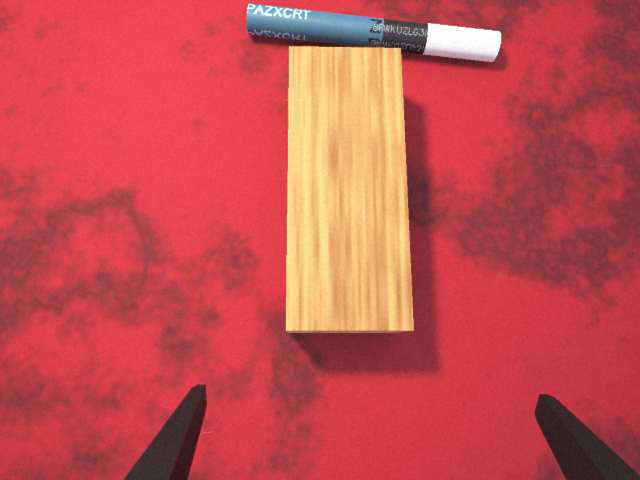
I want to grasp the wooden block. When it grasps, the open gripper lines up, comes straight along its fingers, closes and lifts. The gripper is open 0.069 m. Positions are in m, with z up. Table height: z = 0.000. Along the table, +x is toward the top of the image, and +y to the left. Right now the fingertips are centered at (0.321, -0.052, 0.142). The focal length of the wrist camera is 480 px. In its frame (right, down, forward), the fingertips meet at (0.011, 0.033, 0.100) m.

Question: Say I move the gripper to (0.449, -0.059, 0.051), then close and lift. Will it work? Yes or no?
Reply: No

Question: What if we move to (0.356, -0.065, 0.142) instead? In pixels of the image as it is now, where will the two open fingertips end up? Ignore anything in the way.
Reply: (270, 227) and (575, 238)
